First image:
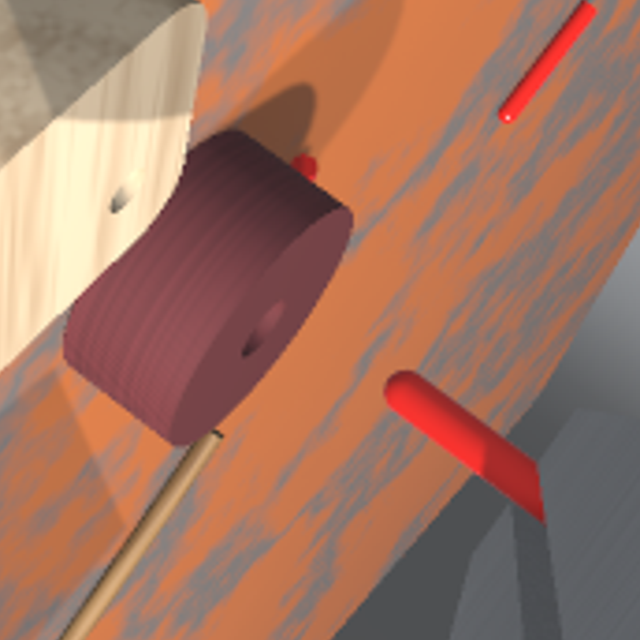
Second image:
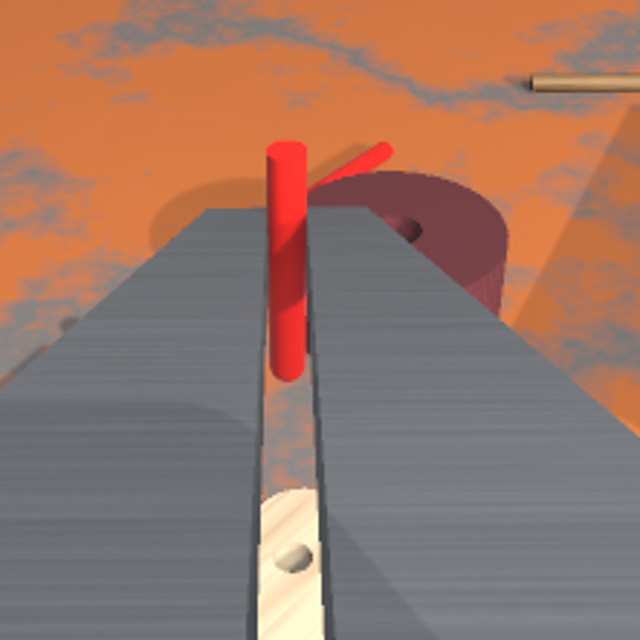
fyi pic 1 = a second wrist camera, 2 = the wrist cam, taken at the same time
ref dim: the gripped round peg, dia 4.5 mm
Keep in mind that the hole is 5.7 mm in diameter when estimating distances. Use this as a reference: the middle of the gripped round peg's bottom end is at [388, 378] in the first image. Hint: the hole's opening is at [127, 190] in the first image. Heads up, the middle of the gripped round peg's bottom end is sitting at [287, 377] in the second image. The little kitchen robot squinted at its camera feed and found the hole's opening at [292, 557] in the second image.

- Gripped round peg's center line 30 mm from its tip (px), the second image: [286, 169]
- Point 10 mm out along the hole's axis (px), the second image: [292, 508]
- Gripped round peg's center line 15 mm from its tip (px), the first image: [509, 469]
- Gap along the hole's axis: 33 mm
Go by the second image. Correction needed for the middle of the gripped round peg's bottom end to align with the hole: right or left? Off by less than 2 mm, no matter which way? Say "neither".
neither
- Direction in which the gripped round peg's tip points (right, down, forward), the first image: [-0.79, -0.59, 0.19]
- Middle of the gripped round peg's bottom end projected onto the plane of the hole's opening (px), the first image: [130, 186]
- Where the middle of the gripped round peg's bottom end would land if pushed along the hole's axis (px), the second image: [289, 557]
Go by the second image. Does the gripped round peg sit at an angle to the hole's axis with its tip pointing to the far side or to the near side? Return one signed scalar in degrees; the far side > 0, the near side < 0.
0.3
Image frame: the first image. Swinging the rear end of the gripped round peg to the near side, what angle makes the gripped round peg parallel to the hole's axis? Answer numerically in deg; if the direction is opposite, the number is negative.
-0.2
